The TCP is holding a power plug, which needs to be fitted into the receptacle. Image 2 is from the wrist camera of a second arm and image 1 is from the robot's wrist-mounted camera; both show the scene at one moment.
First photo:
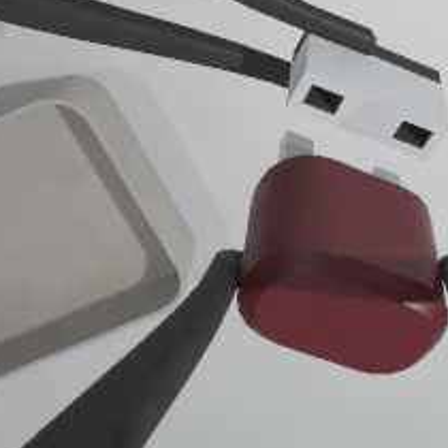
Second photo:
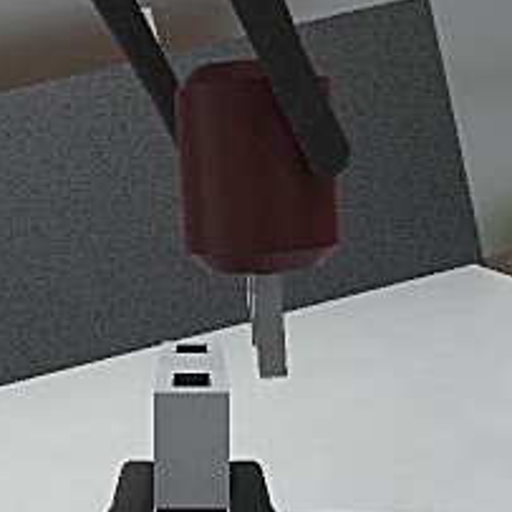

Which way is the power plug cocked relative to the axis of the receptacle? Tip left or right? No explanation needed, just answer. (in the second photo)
right

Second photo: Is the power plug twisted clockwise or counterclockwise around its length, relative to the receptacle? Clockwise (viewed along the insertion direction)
clockwise

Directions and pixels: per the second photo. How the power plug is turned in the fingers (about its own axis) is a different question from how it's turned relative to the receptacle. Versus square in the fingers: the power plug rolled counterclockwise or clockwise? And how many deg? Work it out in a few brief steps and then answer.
Across its tip, its midline runs from [255, 358] to [280, 356]
Square in the fingers, that would run from [256, 359] to [278, 355]
So it's rolled about 26° clockwise
Answer: 26° clockwise

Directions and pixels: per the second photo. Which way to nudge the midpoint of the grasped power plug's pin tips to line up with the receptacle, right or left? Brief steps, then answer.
Tip at [267, 357], receptacle at [191, 363]
Gap along the axis ≈ 1.1 mm
Pushed straight in, it lands at [267, 364]
Its miss has a component of 75.9 px right
Scale that way ≈ 6.2 px/mm
Offset = 75.9 / 6.2 = 12.2 mm
Answer: left
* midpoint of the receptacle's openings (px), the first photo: [368, 117]
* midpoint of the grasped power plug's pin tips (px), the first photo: [340, 158]
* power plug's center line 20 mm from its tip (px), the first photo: [342, 219]
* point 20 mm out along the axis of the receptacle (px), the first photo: [370, 180]
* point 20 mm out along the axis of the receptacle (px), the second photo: [191, 239]
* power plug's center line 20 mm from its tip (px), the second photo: [259, 233]
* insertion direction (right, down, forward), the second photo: [0.00, 1.00, 0.03]
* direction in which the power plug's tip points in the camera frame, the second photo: [0.07, 1.00, 0.03]
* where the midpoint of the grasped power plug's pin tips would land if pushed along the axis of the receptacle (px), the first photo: [340, 155]
